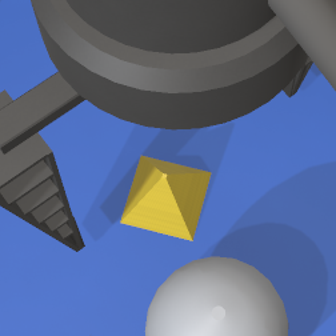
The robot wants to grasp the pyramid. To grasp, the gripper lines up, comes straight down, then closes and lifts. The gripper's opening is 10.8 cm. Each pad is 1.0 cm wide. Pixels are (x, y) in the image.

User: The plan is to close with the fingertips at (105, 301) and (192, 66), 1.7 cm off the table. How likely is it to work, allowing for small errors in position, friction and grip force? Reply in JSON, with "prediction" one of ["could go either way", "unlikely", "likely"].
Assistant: {"prediction": "could go either way"}
